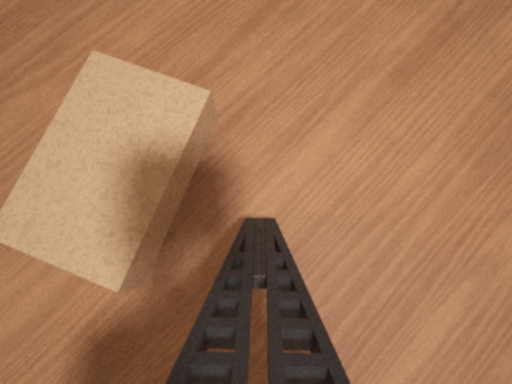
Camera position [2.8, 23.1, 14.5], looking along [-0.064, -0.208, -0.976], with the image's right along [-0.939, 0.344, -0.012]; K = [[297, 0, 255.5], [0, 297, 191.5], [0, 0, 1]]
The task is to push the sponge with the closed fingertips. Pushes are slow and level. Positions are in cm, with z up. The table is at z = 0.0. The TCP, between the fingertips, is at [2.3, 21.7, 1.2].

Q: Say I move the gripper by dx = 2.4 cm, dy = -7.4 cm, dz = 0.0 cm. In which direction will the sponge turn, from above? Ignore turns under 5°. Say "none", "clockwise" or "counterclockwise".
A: counterclockwise

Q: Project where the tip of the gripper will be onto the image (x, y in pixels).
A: [162, 100]

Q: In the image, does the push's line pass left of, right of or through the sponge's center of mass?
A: Right of it
